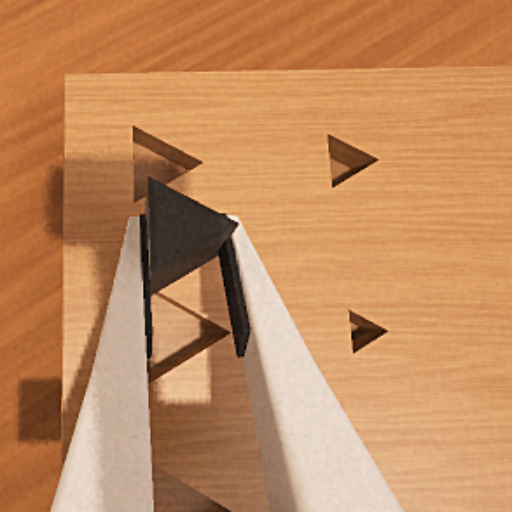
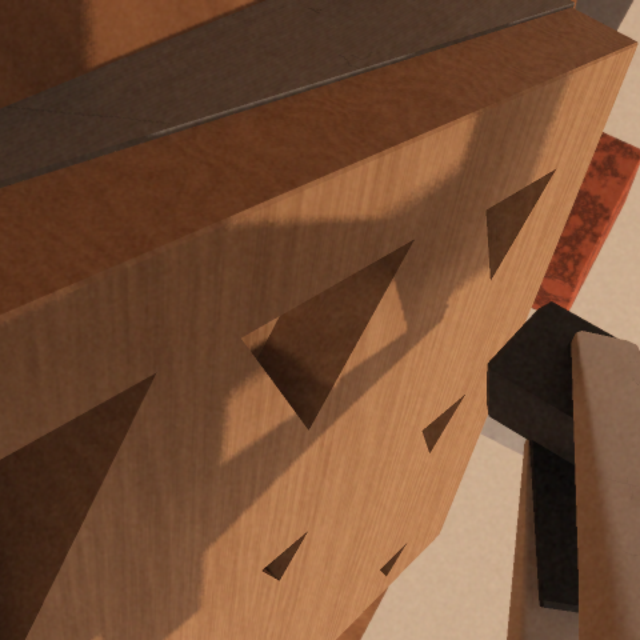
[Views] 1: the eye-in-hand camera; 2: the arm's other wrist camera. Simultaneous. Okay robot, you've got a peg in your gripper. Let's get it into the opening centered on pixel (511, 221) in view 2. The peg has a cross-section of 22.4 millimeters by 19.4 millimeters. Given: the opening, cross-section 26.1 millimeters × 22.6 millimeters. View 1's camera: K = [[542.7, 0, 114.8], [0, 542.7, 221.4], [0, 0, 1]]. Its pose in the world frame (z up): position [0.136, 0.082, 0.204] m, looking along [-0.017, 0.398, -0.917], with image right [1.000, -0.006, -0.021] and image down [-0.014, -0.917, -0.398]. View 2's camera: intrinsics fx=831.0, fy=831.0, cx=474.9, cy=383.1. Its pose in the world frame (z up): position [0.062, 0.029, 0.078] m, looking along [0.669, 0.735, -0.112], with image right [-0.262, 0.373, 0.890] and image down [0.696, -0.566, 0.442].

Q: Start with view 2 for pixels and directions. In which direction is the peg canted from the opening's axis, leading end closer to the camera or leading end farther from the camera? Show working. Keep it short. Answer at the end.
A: If it were straight, the peg would be seen about 76° from end-on
It's seen about 80° from end-on
Its tail end leans 80 - 76 = 4° farther from the camera, so its leading end points closer to the camera
=> Closer
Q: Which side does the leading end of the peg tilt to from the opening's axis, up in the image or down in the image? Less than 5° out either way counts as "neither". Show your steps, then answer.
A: Leading end at (504, 358)
10 mm back along its center line: (557, 390)
If it were straight, that would be at (555, 393)
The difference has a component of 3.6 px up in the image
At about 6.3 px/mm, that's 3.6 / 6.3 = 0.6 mm
Its tail end leans asin(0.6 / 10) = 3° that way, so its leading end points down in the image
=> neither
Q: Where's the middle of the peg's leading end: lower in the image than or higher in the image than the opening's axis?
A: Lower
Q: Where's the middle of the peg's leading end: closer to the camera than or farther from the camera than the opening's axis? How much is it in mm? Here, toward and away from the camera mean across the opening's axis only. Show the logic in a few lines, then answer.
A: View 2: leading end at (504, 358), opening at (511, 221)
View 1: leading end at (168, 258), opening at (156, 163)
Let g be the gap along the axis, d the offset away from view 2's camera, and s the offset downward in view 2
s ≈ 21.0 mm
In view 2 it looks 10.4 mm out along the axis: 0.95 g + 0.33 d - 0.02 s = 10.4
In view 1 it looks -24.7 mm out along the axis: 0.31 g + 0.86 d - 0.41 s = -24.7
Solving: g = 20.4 mm, d = -26.1 mm
=> 26.1 mm closer
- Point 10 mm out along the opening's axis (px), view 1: (158, 153)
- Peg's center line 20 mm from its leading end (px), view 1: (174, 239)
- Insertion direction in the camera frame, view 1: [0.02, 0.20, 0.98]
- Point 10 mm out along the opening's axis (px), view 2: (553, 247)
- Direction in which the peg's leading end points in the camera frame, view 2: [-0.84, -0.50, 0.19]
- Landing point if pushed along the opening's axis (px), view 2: (405, 292)
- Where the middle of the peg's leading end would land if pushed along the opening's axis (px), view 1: (163, 267)
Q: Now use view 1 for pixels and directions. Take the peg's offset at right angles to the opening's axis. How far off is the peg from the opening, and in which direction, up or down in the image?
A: 33.5 mm down
